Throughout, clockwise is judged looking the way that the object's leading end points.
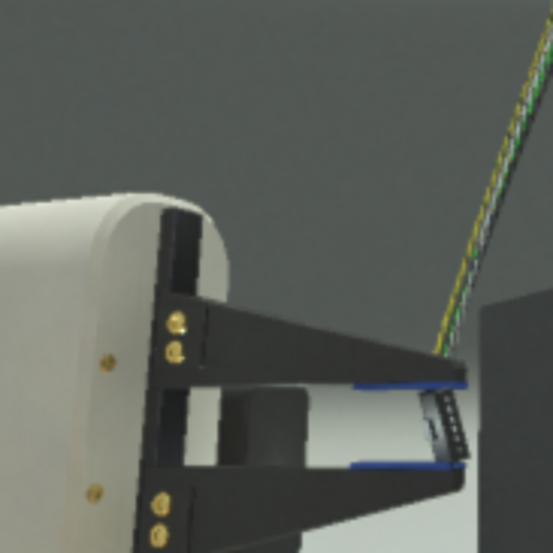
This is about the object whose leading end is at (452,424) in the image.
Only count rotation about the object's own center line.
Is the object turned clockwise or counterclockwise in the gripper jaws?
clockwise
